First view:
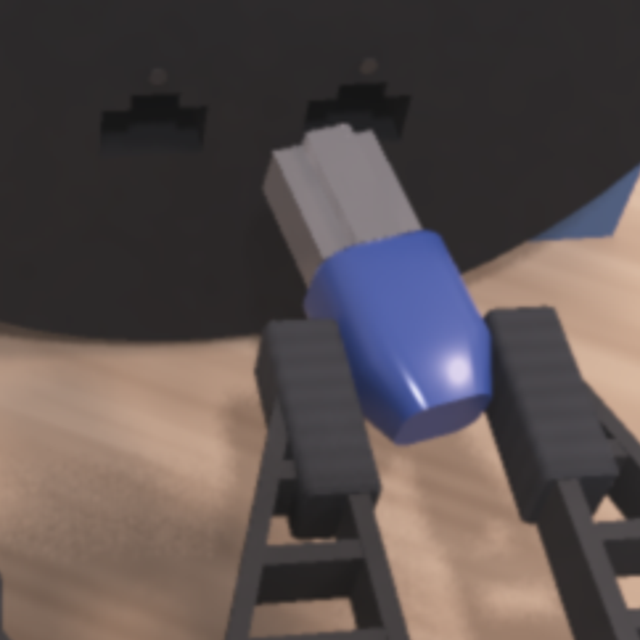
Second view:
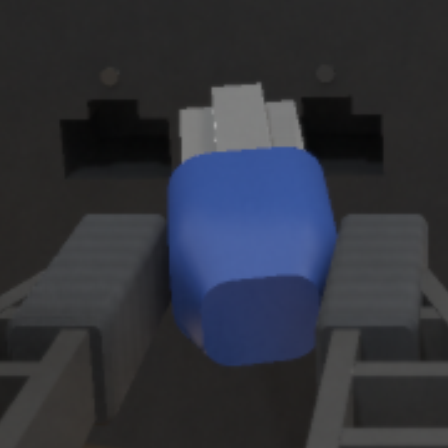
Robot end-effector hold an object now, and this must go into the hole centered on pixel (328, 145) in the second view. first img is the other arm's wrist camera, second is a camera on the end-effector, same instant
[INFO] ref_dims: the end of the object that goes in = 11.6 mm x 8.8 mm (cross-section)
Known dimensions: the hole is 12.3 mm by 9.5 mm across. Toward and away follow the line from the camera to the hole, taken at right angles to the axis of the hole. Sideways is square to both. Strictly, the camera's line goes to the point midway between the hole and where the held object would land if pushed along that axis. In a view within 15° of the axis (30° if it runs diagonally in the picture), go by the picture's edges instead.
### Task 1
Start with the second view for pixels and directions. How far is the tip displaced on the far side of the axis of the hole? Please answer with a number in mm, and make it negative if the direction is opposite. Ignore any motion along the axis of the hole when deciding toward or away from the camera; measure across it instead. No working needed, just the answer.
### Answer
-2.1
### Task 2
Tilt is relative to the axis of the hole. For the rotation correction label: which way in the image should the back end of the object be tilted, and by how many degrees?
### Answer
Left, 14.6°
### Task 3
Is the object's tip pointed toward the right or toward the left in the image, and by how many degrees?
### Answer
Toward the left, 14.6°
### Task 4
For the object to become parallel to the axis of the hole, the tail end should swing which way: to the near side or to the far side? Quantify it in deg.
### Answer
3.6 degrees to the near side
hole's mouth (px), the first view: [355, 121]
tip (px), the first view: [316, 158]
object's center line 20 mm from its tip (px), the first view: [388, 308]
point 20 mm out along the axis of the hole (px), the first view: [394, 246]
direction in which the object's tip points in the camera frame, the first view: [-0.30, -0.84, 0.45]
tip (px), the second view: [239, 132]
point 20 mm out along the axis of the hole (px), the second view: [308, 213]
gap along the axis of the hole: 11.5 mm
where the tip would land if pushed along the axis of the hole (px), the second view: [256, 98]
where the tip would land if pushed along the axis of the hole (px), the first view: [295, 87]
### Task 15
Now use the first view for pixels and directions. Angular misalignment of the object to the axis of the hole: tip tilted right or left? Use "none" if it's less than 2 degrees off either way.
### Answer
left
